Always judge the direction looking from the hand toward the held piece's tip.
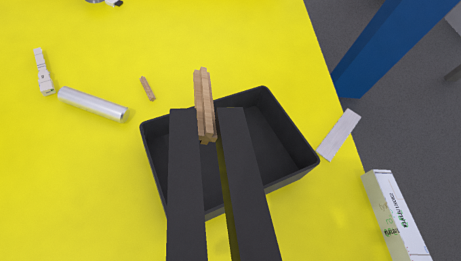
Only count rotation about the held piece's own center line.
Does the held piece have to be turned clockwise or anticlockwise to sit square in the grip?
Anticlockwise
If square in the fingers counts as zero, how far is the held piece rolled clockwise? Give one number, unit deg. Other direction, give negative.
+15
